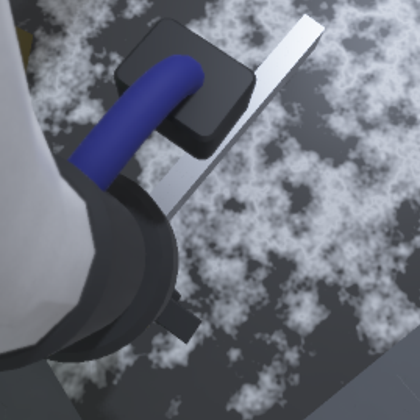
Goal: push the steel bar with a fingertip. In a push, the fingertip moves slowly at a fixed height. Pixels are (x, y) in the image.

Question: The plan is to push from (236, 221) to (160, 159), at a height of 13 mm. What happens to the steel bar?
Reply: It slides, and turns clockwise by about 25° (seen from above).

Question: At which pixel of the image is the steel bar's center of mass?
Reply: (230, 125)
